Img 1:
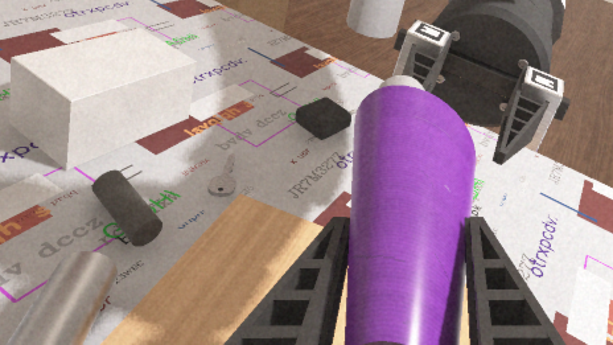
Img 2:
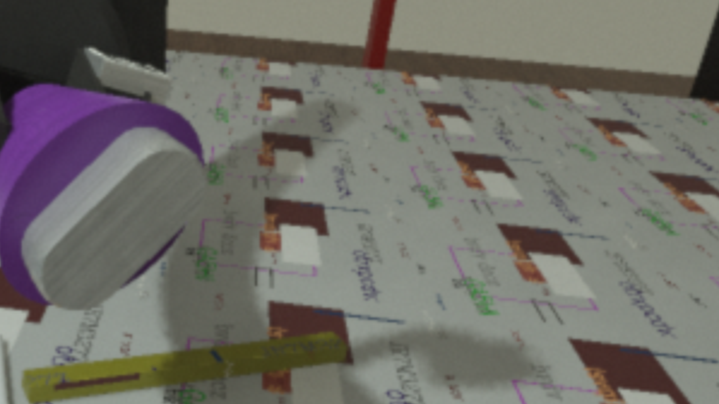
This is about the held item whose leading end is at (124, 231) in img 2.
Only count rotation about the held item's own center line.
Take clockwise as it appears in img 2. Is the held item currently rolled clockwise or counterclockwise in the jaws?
Clockwise
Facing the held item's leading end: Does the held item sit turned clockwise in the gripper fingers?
Yes
